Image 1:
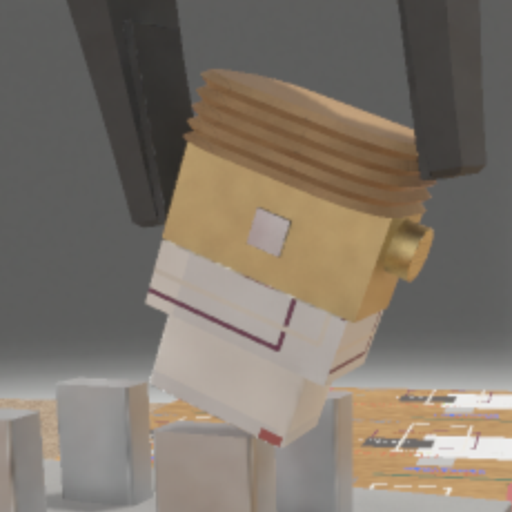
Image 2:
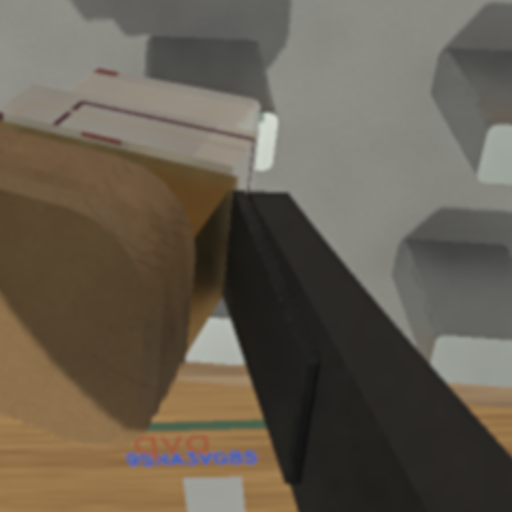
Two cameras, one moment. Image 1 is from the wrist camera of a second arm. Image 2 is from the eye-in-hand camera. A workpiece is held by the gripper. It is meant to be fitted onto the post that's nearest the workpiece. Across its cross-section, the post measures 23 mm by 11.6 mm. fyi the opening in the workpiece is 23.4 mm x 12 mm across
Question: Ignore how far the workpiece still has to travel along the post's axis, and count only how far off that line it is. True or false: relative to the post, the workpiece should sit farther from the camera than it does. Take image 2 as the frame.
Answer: True
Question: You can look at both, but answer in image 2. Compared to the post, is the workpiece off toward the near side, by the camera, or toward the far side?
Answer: Toward the near side, 5 mm.
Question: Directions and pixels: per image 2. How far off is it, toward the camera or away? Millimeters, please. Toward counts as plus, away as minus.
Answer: +5 mm
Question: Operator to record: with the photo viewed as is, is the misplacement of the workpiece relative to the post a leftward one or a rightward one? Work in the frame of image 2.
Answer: Leftward
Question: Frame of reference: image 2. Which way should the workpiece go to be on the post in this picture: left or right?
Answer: right
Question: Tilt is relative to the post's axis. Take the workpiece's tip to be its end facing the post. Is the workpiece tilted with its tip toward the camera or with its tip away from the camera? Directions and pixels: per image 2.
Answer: It's tilted 7° with its tip away from the camera.
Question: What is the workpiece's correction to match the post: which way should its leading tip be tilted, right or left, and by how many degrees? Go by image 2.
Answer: Left, 21 degrees
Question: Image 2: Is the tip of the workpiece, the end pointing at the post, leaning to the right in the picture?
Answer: Yes
